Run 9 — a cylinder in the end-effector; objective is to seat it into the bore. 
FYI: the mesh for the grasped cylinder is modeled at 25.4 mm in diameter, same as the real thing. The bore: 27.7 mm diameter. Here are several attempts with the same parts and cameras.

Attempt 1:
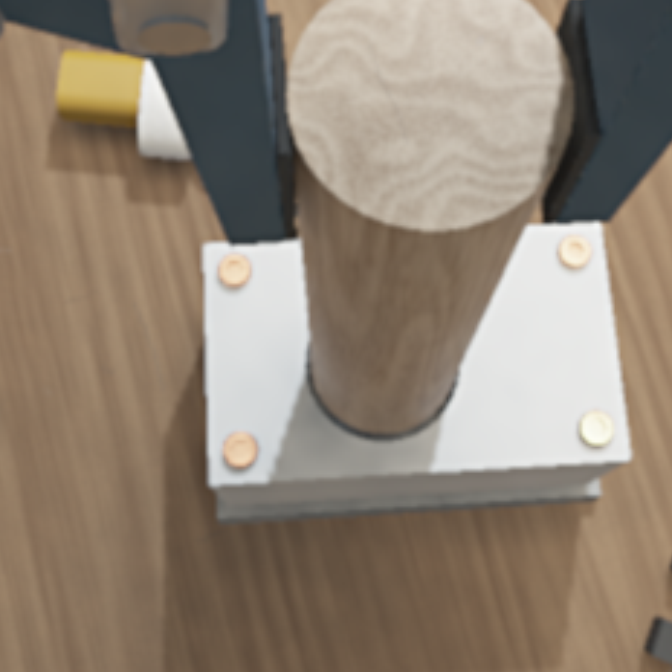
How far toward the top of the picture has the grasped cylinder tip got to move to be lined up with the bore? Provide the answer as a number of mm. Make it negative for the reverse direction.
0.0
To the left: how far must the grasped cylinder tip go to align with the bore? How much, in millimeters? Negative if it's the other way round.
0.0
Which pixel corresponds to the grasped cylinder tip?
(383, 360)
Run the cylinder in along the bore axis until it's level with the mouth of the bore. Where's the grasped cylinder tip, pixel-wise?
(382, 362)

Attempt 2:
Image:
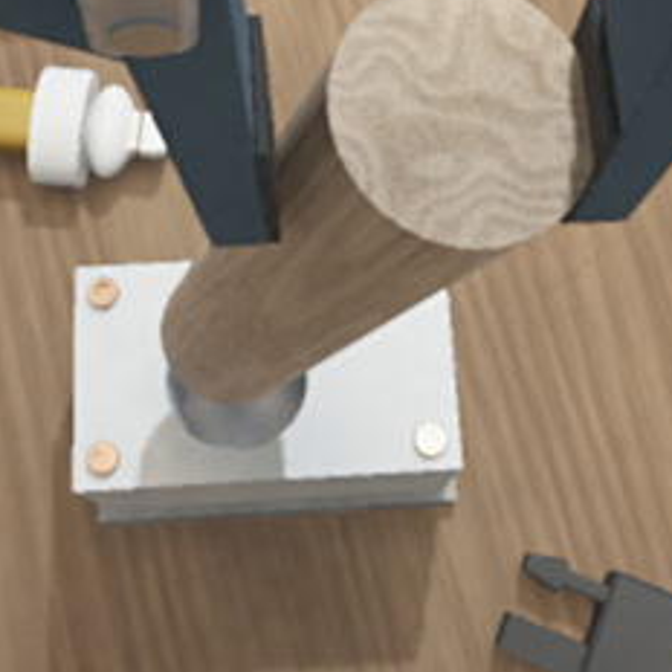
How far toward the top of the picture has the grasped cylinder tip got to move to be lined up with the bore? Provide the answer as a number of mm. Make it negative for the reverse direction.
-3.4
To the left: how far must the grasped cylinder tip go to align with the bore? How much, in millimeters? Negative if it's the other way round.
0.9
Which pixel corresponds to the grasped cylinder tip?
(232, 331)
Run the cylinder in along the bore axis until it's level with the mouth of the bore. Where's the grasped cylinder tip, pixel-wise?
(242, 360)
